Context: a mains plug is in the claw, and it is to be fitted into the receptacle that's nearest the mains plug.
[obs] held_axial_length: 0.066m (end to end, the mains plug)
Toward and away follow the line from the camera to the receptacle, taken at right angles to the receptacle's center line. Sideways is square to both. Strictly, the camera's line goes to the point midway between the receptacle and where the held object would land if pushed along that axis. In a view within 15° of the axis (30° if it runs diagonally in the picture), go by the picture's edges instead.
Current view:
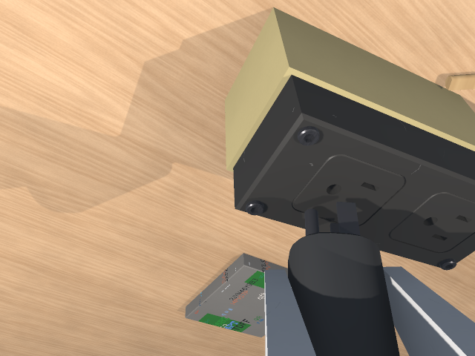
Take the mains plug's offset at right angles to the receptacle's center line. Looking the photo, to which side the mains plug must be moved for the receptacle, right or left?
Right
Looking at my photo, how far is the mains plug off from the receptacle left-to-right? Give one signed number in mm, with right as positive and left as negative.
-8.6 mm
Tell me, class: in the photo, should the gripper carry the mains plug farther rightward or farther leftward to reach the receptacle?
It should carry it farther rightward.
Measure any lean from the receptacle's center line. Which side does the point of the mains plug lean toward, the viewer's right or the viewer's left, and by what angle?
The viewer's right, 7°
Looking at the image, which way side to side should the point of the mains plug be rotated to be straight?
Left
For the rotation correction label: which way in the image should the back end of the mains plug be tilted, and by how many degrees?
Right, 7°
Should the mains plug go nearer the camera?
Yes
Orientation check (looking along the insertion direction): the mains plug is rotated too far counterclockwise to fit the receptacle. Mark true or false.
True
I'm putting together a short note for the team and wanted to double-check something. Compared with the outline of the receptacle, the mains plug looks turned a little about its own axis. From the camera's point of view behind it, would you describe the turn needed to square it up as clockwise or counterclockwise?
Clockwise
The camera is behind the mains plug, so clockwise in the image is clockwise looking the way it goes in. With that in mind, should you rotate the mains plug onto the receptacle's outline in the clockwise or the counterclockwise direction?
Rotate it in the clockwise direction.
